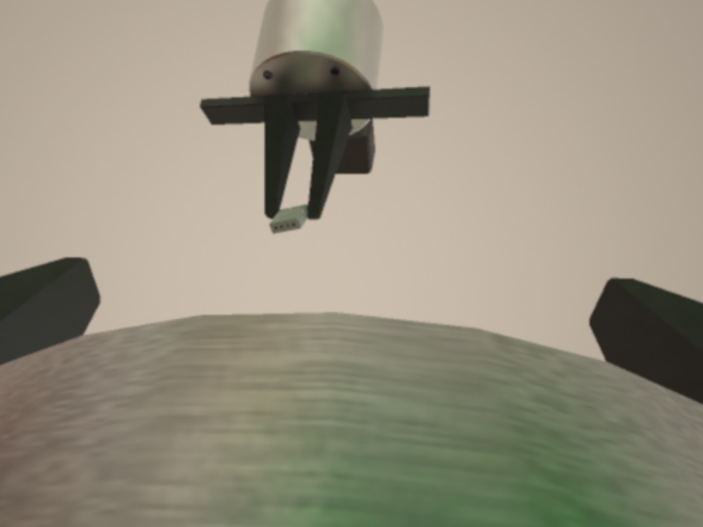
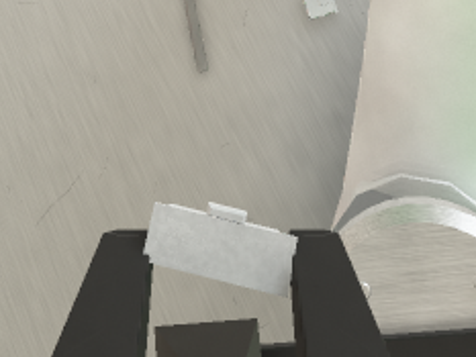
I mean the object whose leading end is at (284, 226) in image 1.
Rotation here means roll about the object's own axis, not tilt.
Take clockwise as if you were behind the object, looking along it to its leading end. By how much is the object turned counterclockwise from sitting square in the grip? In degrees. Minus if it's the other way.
-12.5
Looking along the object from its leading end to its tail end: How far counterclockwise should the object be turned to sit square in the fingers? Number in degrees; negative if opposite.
-12.5
